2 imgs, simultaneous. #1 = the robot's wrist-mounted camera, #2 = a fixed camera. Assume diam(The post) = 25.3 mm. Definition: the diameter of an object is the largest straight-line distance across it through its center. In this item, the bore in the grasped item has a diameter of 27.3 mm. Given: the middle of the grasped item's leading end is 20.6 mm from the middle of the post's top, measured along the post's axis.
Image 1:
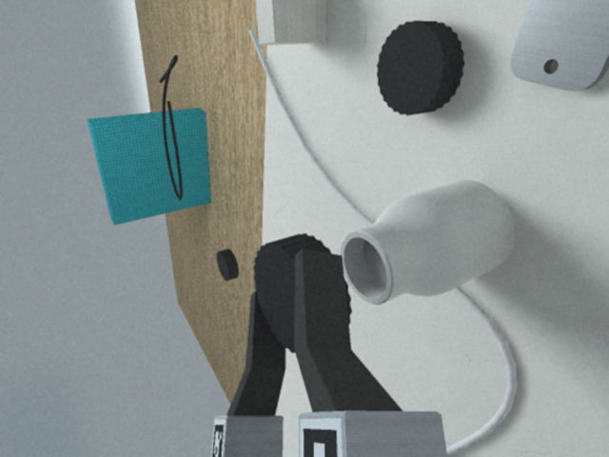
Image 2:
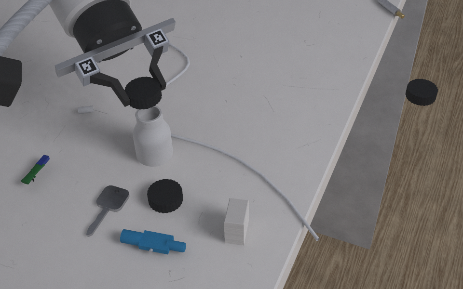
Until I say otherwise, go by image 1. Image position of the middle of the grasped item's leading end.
(314, 287)
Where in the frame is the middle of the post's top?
(363, 268)
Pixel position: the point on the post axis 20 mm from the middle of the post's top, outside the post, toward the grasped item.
(313, 288)
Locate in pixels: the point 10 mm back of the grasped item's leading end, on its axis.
(285, 298)
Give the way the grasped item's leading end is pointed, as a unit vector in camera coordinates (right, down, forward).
[0.81, -0.23, 0.54]
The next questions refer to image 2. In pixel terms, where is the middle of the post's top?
(148, 113)
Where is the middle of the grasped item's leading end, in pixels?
(144, 97)
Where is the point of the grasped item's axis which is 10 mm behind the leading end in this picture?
(142, 89)
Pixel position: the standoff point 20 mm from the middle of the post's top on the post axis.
(146, 97)
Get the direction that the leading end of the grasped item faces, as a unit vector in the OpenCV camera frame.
[0.07, 0.69, 0.73]
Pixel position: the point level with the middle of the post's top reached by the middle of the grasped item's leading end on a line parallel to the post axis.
(146, 113)
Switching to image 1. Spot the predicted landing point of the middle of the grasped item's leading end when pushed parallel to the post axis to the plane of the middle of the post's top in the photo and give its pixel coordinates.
(366, 265)
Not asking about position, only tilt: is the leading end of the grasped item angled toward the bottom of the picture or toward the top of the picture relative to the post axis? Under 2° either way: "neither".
neither
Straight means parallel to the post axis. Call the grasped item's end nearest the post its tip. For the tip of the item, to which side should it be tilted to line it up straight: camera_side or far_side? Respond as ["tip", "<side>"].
["tip", "camera_side"]
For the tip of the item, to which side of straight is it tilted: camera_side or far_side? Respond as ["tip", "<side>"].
["tip", "far_side"]
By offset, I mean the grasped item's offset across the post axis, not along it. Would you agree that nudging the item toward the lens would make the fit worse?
Yes
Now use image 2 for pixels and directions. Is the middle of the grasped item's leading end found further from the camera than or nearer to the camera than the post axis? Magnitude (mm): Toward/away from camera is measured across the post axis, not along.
Nearer, 0.8 mm
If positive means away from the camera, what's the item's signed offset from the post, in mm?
-0.8 mm
